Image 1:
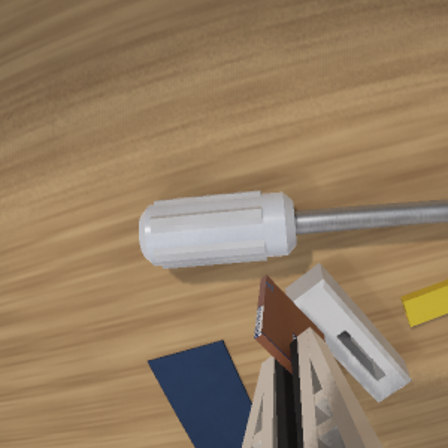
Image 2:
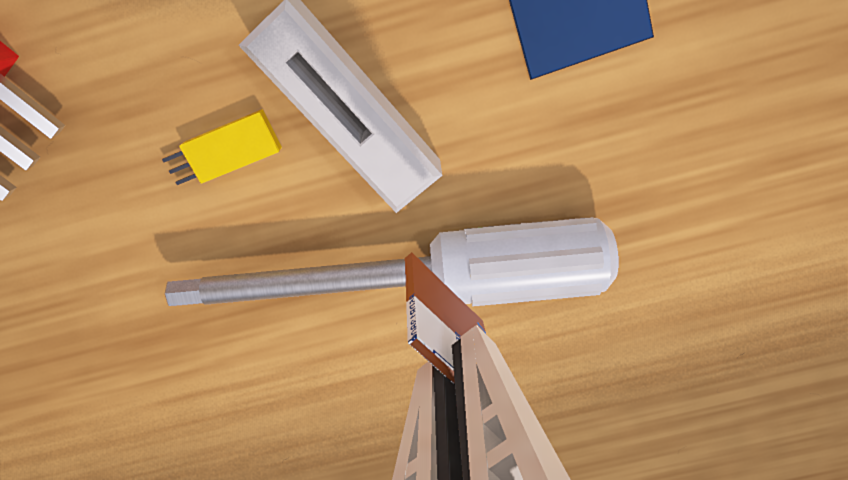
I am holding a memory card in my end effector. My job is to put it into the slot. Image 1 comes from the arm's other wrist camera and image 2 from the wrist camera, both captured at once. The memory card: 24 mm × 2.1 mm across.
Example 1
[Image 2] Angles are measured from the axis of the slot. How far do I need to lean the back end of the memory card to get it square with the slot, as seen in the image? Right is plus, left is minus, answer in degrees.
-2°
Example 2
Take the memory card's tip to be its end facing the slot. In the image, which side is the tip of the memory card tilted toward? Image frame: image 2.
Left
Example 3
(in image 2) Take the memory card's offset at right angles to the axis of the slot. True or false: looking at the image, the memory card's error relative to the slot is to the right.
True
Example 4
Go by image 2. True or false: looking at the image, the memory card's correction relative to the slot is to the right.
False
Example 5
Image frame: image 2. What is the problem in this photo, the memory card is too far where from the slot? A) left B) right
B
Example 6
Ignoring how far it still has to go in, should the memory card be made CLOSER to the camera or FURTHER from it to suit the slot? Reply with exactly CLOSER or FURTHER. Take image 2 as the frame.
CLOSER
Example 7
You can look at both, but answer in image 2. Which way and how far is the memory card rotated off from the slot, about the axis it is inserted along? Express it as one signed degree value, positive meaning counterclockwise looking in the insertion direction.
+2°
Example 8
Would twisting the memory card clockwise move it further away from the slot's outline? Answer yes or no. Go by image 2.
No
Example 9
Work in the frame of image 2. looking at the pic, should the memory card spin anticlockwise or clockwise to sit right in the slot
clockwise
